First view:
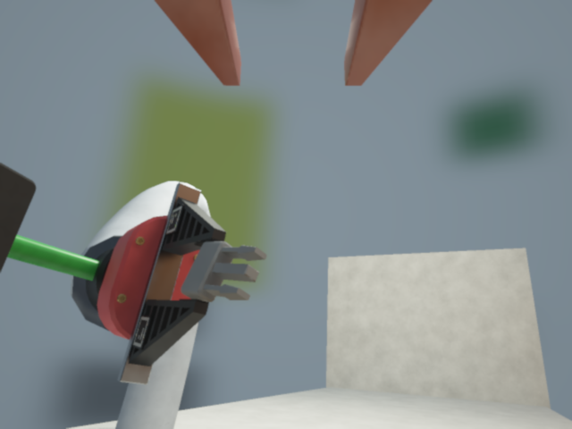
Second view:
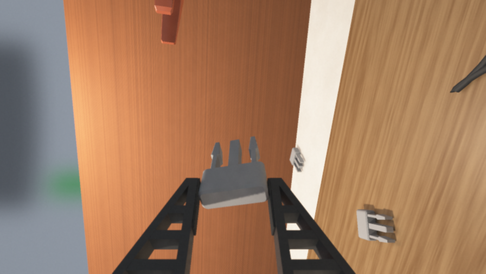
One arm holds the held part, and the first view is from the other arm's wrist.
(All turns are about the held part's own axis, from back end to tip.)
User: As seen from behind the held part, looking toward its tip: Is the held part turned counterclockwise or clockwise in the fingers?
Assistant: counterclockwise
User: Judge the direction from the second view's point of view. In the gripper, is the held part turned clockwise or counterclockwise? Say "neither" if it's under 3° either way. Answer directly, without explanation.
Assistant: counterclockwise
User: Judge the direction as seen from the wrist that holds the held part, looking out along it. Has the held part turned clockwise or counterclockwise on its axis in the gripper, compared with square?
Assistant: counterclockwise
